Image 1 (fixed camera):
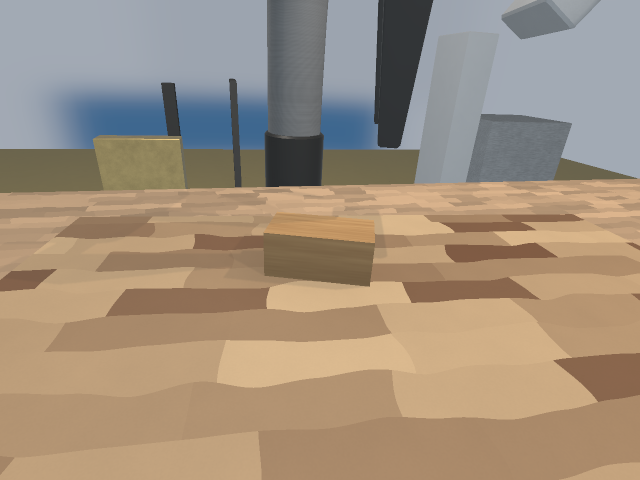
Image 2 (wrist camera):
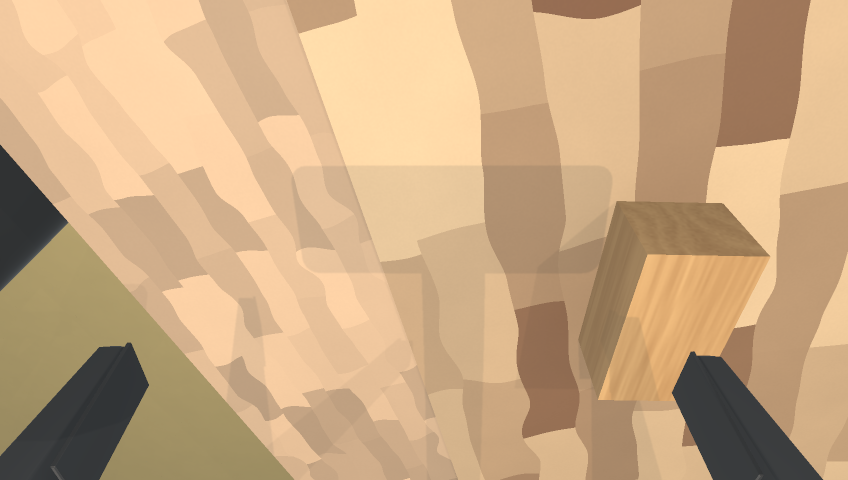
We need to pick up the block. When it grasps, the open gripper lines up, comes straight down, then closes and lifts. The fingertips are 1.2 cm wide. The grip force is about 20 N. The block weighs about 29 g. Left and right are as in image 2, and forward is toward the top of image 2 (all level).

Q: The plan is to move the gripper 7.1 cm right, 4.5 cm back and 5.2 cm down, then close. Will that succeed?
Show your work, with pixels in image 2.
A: Open fingertips: (485, 334) and (799, 339)
Their height above the table: 1.6 cm
Way in: clear.
The fingers overlap it by 1.0 cm from their tips.
Width at the pads: 3.1 cm
Once gripped, the pads press on it head-on.
Weight: about 29 g
Center of mass: (658, 305), 1.1 cm horizontally from the middle of where it's gripped
The pads can hold that.
Answer: Yes.

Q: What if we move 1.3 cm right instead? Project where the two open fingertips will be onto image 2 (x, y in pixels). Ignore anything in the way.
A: (213, 363) and (751, 372)

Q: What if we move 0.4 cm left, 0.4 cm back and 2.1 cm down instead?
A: (172, 304) and (621, 311)

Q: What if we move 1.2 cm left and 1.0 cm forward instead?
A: (52, 325) and (627, 335)

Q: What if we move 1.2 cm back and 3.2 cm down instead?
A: (212, 296) and (615, 303)
